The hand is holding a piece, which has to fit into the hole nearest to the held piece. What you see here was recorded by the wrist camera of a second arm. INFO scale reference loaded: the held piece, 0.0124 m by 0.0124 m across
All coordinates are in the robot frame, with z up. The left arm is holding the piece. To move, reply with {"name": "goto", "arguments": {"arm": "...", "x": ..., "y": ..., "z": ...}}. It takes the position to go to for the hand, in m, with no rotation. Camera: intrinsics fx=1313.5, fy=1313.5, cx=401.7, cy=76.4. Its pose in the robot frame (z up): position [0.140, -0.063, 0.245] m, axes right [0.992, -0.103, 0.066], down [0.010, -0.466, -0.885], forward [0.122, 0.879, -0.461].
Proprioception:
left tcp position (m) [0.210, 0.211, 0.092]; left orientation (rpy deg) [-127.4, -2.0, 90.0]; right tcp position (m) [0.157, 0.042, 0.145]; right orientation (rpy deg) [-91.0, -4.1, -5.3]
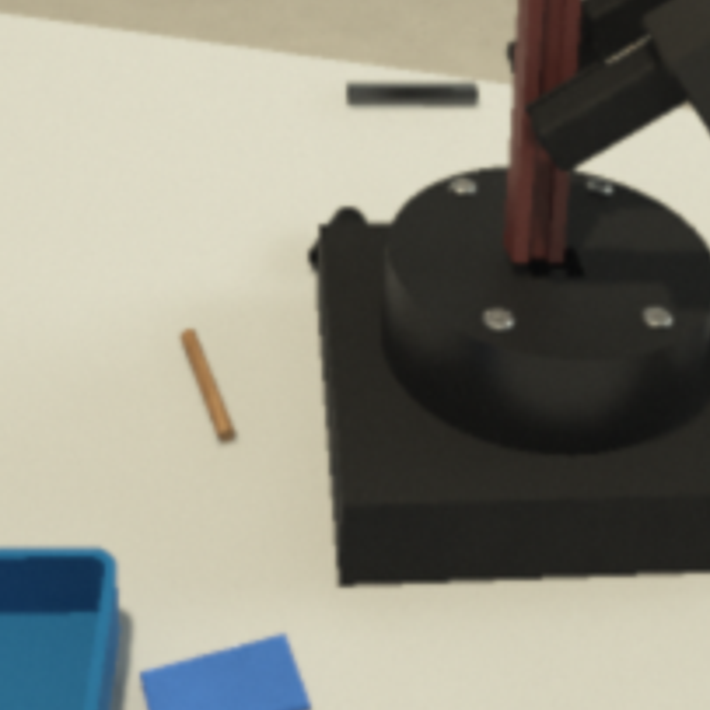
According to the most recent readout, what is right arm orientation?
[-91.0, -4.1, -5.3]
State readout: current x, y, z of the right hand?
[0.157, 0.042, 0.145]
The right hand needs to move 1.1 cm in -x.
{"name": "goto", "arguments": {"arm": "right", "x": 0.146, "y": 0.042, "z": 0.145}}
